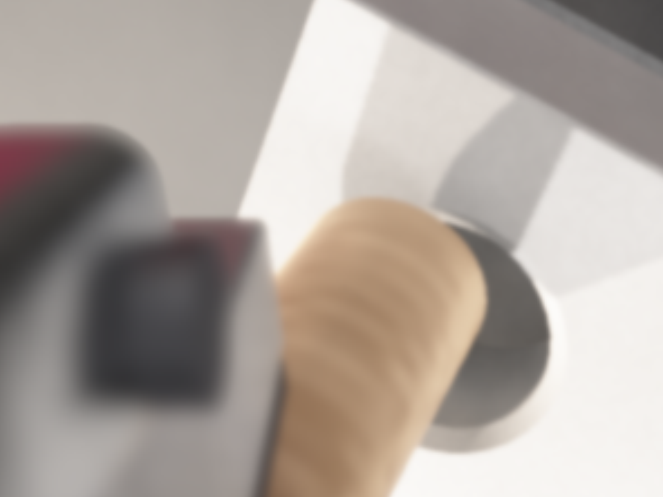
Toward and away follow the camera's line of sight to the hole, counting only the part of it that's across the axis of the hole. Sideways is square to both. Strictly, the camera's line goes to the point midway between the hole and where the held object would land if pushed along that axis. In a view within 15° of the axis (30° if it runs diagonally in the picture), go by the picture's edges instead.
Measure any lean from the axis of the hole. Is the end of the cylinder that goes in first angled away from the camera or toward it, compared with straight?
toward

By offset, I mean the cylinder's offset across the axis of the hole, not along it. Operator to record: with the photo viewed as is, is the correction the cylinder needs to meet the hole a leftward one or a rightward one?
Rightward

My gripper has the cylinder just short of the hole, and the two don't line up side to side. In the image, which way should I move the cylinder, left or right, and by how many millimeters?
Right, 6 mm

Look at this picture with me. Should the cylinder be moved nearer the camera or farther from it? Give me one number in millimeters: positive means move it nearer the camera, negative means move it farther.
-4 mm

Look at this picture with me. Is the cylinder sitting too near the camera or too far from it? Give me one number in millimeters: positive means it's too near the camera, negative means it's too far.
+4 mm

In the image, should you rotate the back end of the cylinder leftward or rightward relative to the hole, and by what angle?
Leftward, 6°
